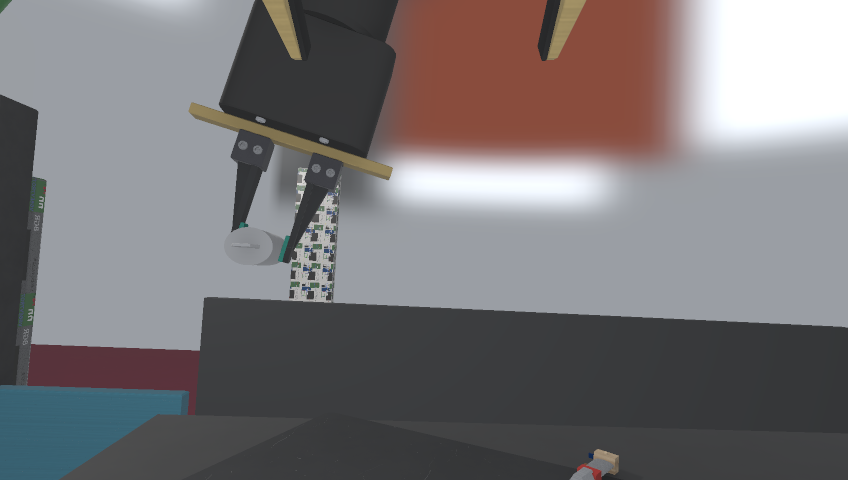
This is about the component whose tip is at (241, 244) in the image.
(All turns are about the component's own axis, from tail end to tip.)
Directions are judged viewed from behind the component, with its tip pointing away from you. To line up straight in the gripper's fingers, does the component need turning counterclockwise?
yes
